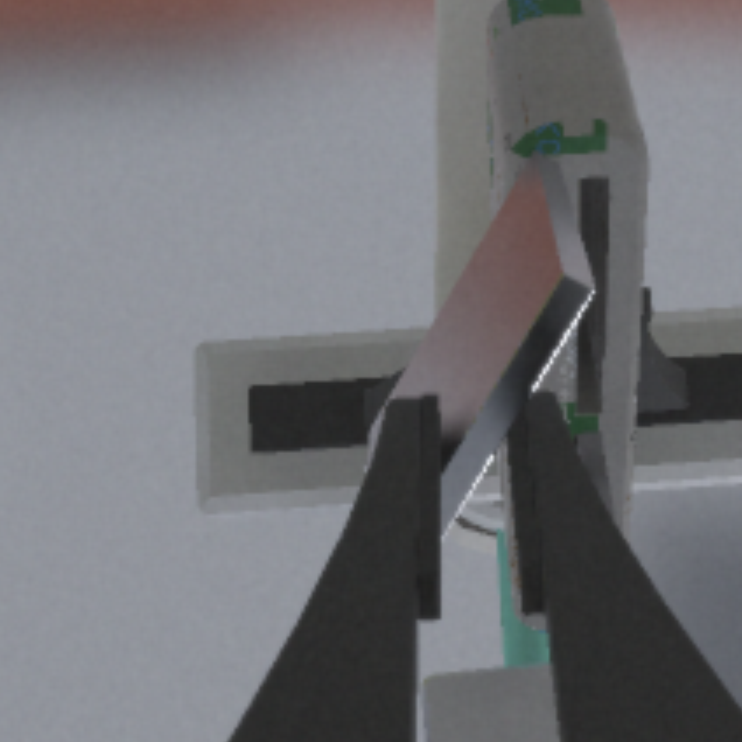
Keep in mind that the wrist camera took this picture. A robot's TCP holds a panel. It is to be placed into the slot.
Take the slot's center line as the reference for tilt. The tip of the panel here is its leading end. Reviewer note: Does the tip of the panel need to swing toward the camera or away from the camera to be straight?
The tip needs to swing 23.2° toward the camera.

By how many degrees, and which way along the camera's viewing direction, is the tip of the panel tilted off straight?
23.2° away from the camera

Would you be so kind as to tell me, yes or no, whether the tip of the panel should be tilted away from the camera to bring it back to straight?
No

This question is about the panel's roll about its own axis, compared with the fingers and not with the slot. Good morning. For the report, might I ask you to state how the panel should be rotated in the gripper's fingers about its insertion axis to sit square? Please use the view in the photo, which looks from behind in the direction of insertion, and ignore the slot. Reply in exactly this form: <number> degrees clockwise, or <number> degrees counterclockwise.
31.9 degrees counterclockwise

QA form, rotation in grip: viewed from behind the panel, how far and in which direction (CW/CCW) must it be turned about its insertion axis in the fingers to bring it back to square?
31.9° CCW

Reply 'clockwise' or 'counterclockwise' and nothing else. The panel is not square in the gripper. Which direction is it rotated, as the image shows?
clockwise

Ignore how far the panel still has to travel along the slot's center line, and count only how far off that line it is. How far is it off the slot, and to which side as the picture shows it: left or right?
18.7 mm to the left

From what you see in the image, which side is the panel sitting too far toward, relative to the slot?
The left

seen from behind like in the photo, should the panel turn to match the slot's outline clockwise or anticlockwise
anticlockwise

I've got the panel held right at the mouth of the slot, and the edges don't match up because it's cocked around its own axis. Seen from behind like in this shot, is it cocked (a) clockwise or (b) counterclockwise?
a

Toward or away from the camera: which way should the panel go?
Away from the camera

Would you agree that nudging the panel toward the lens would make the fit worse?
Yes
